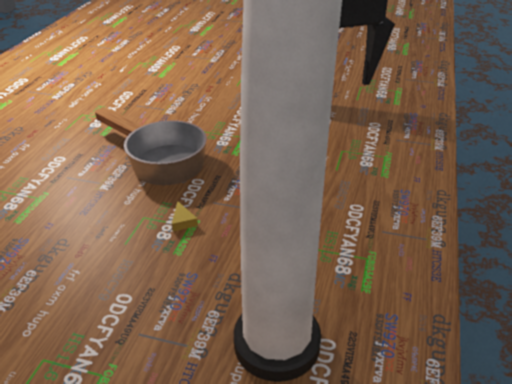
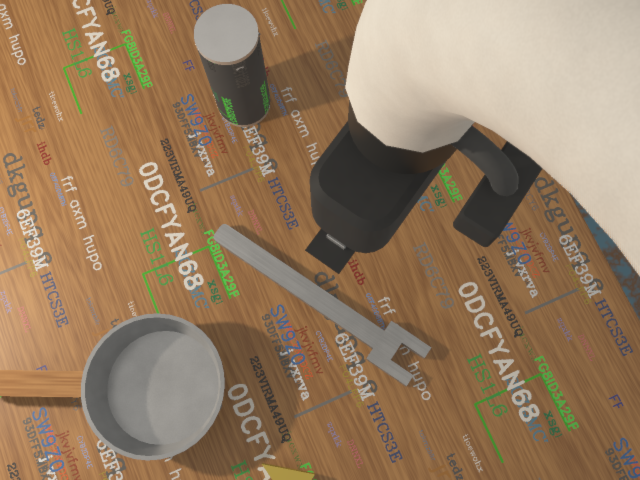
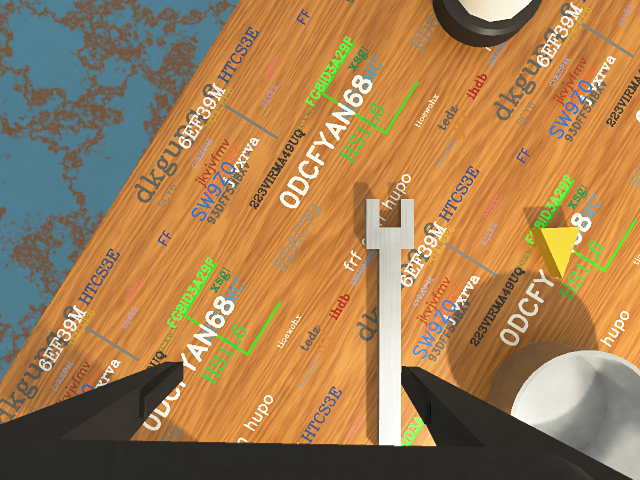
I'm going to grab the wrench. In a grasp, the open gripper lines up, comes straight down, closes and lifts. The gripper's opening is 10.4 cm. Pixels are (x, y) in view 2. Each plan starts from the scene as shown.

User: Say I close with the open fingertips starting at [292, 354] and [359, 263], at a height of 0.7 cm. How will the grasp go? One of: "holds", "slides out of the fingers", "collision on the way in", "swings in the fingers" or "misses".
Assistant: holds

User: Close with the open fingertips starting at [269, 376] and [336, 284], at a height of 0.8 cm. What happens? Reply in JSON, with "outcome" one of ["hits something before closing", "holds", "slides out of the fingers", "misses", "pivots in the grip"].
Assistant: {"outcome": "holds"}

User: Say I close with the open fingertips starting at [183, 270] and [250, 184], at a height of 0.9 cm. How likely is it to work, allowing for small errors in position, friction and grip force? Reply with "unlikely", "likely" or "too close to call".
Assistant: unlikely

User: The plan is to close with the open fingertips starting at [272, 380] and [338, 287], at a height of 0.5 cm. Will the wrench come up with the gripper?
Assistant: Yes

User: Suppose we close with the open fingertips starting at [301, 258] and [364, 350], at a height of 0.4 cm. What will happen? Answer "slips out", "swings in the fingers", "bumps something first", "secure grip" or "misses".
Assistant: bumps something first

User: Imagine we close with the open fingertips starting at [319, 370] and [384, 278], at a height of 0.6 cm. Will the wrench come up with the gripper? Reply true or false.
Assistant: true

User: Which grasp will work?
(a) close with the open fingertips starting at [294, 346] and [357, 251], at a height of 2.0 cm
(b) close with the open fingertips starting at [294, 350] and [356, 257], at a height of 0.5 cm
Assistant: (b)

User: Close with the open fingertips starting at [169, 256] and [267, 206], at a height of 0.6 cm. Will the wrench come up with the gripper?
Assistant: No.

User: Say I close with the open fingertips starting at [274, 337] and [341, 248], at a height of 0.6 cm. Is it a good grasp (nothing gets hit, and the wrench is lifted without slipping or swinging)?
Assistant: Yes.
